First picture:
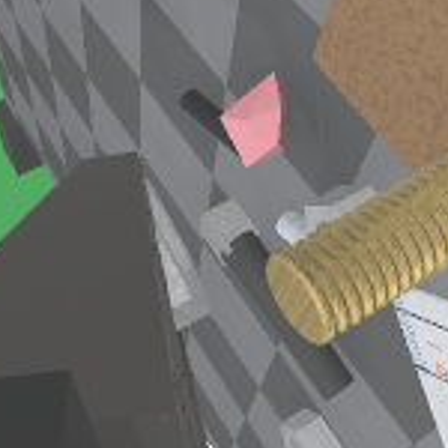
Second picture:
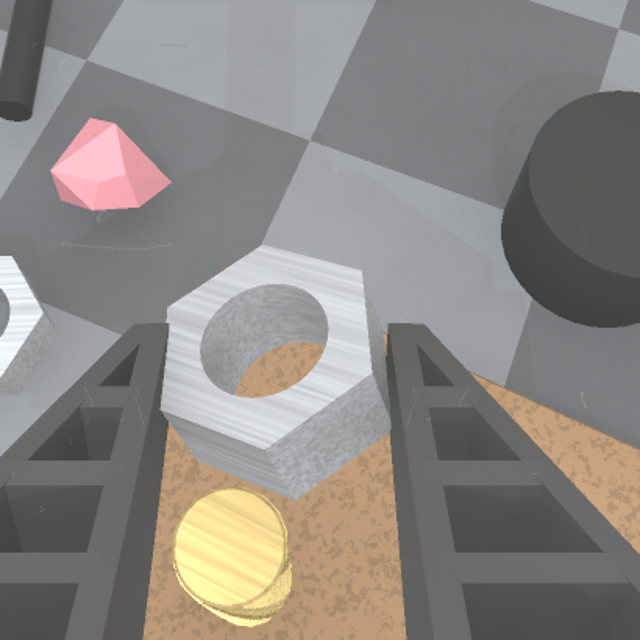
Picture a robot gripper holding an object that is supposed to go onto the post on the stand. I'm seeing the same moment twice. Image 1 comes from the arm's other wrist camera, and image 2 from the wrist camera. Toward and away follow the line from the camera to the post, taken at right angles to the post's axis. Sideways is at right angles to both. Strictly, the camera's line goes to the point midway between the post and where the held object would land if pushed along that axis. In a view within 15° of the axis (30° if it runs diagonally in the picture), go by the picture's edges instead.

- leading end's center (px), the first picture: (170, 234)
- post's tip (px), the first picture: (294, 301)
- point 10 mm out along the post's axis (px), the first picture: (241, 333)
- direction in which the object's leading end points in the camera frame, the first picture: [0.88, -0.47, -0.07]
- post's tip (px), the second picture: (229, 545)
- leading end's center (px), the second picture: (292, 394)
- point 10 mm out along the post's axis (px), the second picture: (224, 536)
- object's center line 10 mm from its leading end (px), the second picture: (271, 354)
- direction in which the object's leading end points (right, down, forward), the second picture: [0.26, 0.66, 0.71]
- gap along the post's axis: 11.1 mm
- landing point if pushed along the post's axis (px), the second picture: (293, 414)
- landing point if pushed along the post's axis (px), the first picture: (225, 204)
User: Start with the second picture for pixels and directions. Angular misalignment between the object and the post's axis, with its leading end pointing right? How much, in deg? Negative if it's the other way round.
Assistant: 15
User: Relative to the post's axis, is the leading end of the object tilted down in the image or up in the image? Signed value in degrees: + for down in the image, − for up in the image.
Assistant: 15
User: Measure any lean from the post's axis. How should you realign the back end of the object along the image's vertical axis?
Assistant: Tilt it down
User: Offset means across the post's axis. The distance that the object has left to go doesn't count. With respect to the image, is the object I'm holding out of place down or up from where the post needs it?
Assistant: up
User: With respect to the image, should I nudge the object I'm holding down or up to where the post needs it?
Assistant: down
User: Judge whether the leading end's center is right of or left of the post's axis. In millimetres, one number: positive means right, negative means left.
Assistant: 8.5
